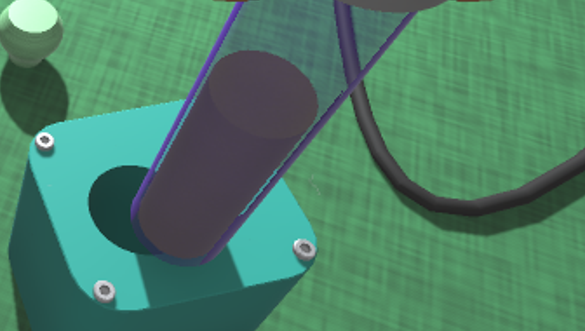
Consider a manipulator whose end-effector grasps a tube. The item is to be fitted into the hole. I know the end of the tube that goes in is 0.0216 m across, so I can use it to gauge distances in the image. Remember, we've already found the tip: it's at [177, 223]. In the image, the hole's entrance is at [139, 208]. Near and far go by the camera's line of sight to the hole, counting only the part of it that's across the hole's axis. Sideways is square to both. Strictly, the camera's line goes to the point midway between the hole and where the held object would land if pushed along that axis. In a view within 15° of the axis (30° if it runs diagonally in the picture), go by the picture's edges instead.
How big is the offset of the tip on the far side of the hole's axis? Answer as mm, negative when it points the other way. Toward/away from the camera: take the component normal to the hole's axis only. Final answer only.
-0.4

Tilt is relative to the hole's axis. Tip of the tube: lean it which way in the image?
Right

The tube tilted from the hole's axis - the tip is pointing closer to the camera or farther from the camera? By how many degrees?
4.3° farther

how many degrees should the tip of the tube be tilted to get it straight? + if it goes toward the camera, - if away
+4.3°
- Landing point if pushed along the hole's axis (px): [174, 228]
